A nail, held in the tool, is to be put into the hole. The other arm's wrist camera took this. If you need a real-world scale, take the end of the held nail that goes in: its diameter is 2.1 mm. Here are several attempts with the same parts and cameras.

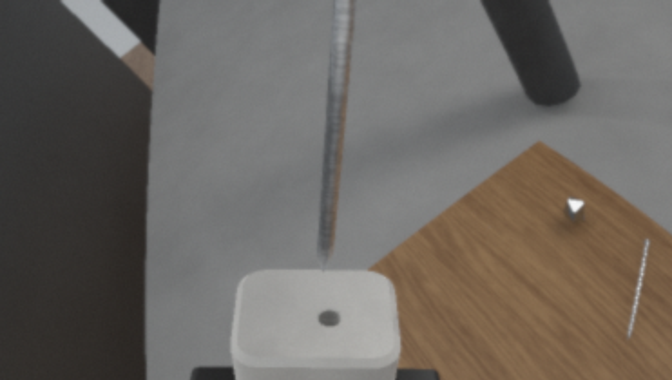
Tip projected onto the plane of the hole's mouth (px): (322, 323)

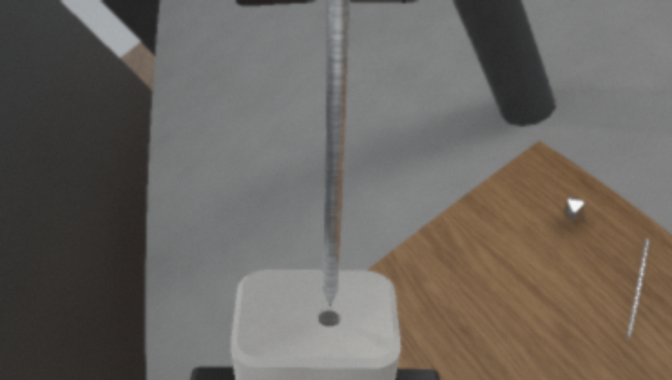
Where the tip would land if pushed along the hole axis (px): (329, 317)

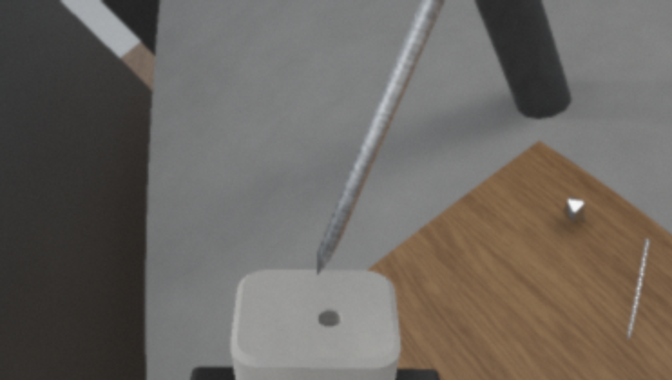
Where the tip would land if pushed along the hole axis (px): (316, 332)
